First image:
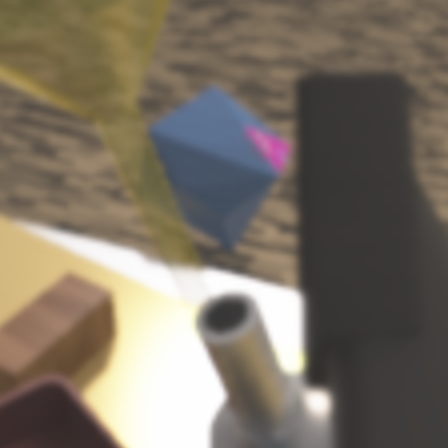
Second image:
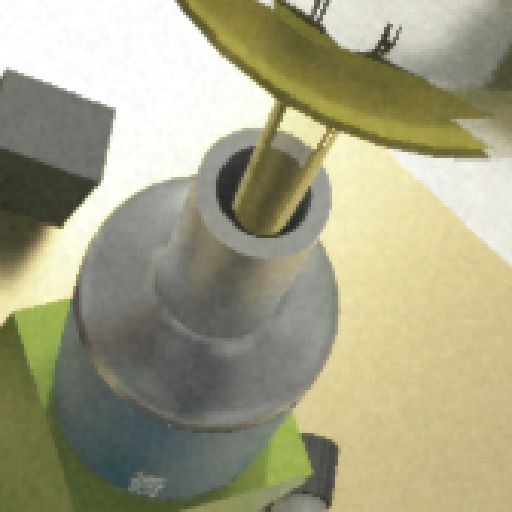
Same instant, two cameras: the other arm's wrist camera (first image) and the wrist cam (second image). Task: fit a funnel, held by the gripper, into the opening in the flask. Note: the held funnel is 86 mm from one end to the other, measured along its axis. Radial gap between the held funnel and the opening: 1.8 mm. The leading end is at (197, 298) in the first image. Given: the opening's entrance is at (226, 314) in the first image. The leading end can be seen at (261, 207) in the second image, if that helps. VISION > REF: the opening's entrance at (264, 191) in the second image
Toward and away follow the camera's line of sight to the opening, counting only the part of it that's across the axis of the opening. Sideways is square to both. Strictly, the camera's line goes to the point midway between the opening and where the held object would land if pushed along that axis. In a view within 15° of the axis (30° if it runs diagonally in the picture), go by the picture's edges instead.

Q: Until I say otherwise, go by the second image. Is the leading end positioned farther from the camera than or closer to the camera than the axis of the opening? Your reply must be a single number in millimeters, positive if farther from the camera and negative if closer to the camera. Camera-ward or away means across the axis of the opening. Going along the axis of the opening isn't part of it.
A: -7.2
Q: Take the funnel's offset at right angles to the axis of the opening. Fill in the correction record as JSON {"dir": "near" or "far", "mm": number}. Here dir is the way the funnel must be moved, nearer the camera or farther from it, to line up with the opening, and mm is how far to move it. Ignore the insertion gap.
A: {"dir": "far", "mm": 7.2}
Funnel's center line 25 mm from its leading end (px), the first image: (157, 208)
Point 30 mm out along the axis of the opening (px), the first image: (184, 215)
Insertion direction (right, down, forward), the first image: [0.23, 0.72, 0.65]
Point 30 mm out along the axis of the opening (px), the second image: (314, 89)
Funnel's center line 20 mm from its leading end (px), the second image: (296, 139)
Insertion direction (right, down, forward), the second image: [-0.26, 0.21, 0.94]
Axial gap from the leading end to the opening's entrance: 13.3 mm
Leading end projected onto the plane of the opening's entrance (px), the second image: (242, 246)
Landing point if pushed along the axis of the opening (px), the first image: (216, 340)
